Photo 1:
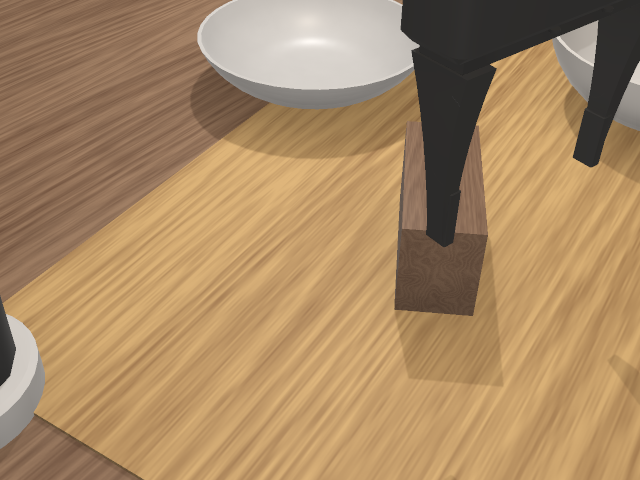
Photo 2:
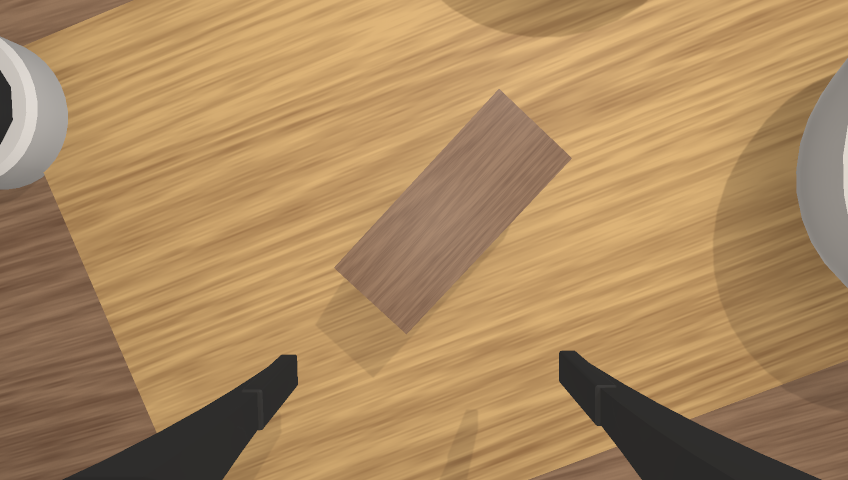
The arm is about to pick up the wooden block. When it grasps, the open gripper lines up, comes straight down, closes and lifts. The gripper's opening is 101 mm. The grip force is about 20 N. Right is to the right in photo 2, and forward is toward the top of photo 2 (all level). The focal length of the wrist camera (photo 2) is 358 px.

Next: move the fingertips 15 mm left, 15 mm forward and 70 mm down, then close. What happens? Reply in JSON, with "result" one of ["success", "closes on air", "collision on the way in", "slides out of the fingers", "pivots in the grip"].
{"result": "slides out of the fingers"}

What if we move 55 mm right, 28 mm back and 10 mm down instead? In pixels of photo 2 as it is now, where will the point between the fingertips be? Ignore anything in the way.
(560, 424)

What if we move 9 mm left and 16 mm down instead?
(407, 353)
